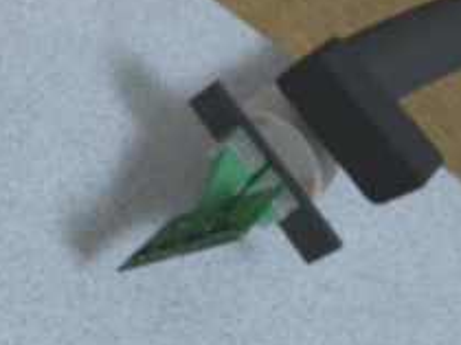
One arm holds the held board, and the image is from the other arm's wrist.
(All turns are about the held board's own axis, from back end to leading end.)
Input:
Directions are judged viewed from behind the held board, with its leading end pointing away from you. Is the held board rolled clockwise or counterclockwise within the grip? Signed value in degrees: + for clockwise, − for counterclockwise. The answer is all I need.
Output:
-11
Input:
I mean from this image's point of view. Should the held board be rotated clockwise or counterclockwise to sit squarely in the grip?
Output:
Counterclockwise
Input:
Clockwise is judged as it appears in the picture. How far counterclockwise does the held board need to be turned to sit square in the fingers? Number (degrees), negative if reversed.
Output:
11
